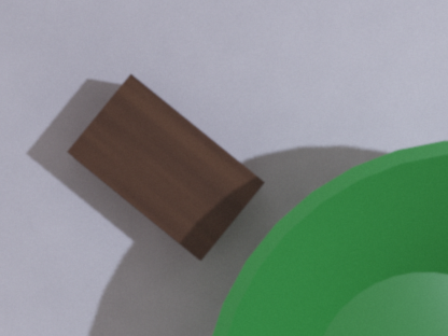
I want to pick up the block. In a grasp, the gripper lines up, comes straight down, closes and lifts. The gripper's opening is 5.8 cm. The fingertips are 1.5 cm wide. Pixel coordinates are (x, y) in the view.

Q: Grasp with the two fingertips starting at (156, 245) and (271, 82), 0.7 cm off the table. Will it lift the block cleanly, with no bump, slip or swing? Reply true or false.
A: true
